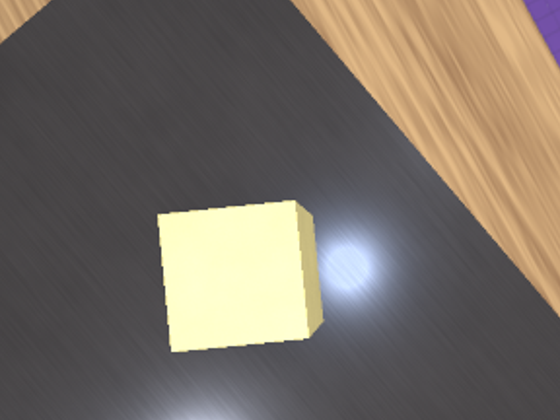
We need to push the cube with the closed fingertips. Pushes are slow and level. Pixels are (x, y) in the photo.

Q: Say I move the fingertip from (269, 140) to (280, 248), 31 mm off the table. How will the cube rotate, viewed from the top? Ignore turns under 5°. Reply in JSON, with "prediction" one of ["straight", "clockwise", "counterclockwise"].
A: {"prediction": "clockwise"}
